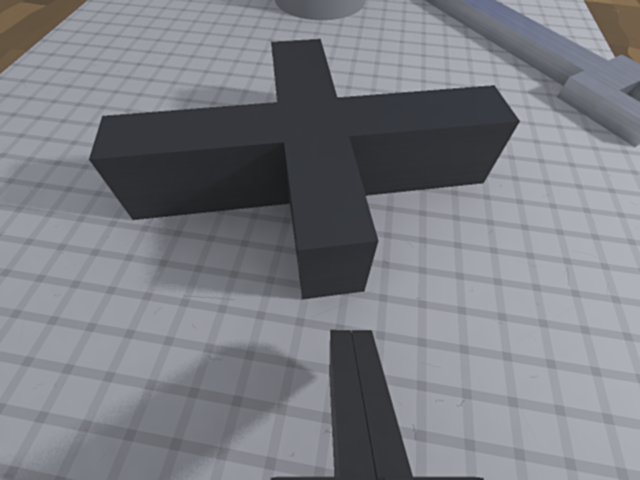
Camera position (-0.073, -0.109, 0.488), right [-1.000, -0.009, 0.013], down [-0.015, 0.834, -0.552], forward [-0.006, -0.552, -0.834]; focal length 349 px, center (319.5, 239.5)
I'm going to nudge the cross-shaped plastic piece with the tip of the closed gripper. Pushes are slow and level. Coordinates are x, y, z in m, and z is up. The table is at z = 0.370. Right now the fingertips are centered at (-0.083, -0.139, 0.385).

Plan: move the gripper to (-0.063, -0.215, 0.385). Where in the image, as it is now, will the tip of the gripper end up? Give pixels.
(294, 163)

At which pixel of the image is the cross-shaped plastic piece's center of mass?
(312, 153)

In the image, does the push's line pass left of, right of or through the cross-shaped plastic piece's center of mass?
Left of it

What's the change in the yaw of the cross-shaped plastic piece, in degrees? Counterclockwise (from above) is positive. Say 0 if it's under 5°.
-13

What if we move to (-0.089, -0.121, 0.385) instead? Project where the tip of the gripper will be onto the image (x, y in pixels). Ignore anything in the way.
(372, 415)

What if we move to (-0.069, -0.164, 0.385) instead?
(305, 273)

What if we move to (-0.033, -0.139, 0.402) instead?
(156, 326)

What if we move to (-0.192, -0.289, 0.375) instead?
(533, 84)

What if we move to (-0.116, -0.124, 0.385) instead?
(472, 406)
